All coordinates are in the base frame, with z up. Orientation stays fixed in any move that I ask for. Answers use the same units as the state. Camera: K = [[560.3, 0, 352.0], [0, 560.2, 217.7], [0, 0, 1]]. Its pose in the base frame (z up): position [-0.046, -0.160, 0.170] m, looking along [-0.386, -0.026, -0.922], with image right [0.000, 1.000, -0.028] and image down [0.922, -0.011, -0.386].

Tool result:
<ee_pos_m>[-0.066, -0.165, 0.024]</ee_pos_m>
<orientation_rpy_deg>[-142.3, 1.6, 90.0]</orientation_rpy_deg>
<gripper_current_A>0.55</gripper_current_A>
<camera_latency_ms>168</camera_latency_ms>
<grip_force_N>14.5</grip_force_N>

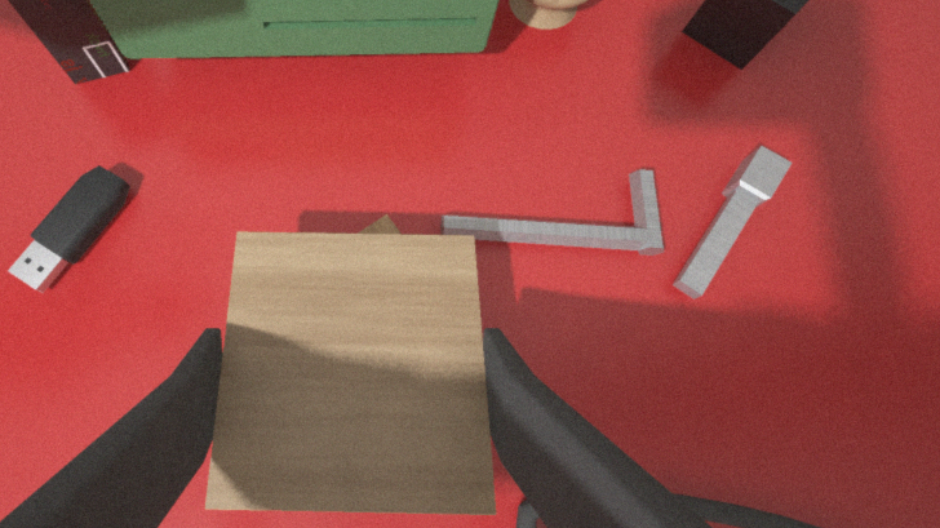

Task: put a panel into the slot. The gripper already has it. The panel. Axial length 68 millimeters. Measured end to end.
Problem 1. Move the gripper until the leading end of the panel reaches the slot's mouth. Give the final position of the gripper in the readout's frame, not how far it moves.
[-0.133, -0.160, 0.032]
